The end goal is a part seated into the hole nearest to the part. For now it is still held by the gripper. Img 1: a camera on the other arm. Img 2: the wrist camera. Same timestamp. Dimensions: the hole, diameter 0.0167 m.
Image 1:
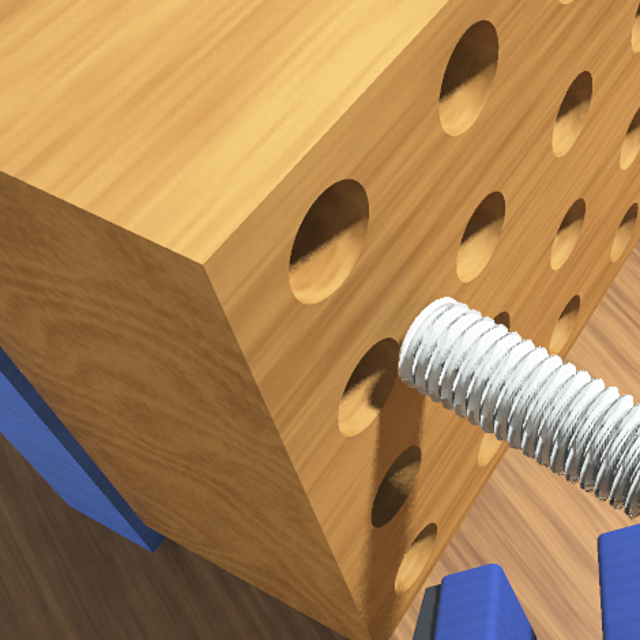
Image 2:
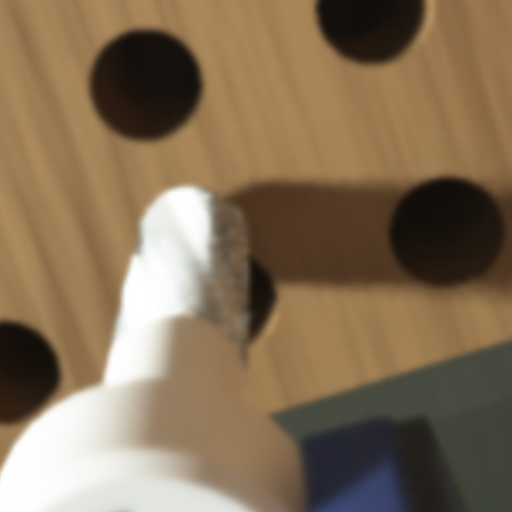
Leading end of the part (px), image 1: [427, 339]
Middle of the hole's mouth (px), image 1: [370, 387]
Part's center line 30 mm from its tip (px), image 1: [584, 429]
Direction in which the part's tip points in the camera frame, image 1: [-0.82, -0.45, 0.35]
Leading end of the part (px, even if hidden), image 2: [194, 236]
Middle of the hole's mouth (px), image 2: [222, 304]
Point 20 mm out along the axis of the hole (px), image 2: [220, 341]
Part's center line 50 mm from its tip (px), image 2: [176, 381]
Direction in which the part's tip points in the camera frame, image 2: [0.08, -0.31, 0.95]
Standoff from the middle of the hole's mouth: 3.2 mm
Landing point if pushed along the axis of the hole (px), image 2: [194, 232]
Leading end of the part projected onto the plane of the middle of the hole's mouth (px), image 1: [410, 332]
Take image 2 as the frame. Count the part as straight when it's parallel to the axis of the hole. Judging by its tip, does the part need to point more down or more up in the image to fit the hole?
down
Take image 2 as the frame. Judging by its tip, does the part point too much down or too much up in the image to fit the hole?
up
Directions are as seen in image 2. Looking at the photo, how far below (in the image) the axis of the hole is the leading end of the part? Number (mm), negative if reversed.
-10.9
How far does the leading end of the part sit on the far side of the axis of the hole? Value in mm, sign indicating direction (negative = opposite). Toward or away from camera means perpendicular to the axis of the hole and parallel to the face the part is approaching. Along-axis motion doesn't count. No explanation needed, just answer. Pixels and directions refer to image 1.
4.9
